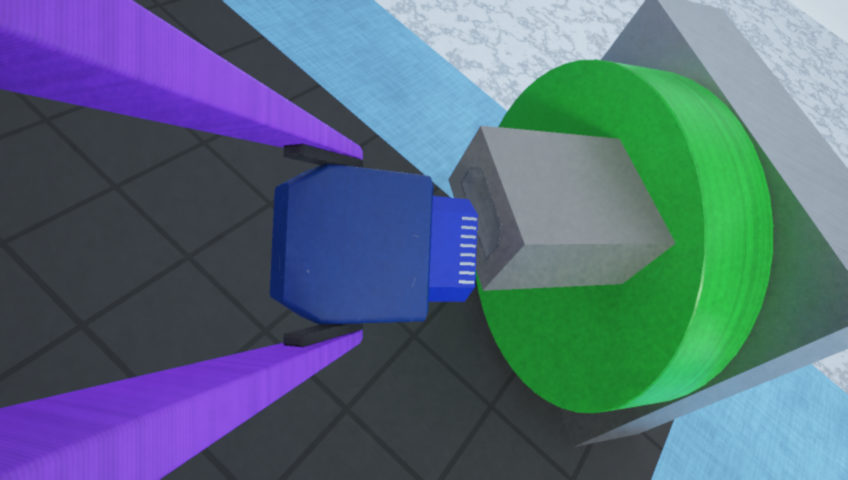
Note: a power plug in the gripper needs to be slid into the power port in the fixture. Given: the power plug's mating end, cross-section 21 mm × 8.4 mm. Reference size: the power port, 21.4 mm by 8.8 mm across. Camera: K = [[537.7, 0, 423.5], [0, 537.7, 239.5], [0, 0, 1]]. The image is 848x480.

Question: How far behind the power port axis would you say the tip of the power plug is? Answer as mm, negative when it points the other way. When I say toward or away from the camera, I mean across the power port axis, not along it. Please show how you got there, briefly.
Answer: Tip at (465, 250), power port at (481, 207)
Gap along the axis ≈ 9.1 mm
Pushed straight in, it lands at (503, 249)
Its miss has a component of 21.7 px toward the viewer
Scale that way ≈ 2.36 px/mm
Offset = 21.7 / 2.36 = 9.2 mm
So: -9.2

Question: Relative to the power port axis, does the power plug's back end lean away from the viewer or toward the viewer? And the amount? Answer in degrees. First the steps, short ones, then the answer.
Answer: If it were straight, the power plug would be seen about 61° from end-on
It's seen about 57° from end-on
Its back end leans 61 - 57 = 4° toward the viewer, so its tip points away from the viewer
So: Toward, 4°

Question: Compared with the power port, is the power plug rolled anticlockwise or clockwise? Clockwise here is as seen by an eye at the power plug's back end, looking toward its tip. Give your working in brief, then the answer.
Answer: Across its tip, its midline runs from (463, 300) to (467, 199)
Matched to the power port, that would run from (479, 295) to (452, 209)
So it's rolled about 33° clockwise
So: Clockwise

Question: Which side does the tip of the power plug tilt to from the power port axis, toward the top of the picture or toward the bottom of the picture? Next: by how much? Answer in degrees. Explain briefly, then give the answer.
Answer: Tip at (465, 250)
30 mm back along its center line: (326, 244)
If it were straight, that would be at (322, 252)
The difference has a component of 8.5 px toward the top of the picture
At about 5.47 px/mm, that's 8.5 / 5.47 = 1.6 mm
Its back end leans asin(1.6 / 30) = 3° that way, so its tip points toward the bottom of the picture
So: Down, 3°

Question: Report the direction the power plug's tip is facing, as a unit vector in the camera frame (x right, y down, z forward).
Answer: [0.87, 0.05, 0.48]

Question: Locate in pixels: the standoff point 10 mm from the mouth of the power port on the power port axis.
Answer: (442, 206)

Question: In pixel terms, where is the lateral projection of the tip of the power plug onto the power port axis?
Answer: (446, 206)

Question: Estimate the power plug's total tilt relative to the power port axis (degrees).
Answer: 6°

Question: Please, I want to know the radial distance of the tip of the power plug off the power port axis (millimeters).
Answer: 13.1 mm
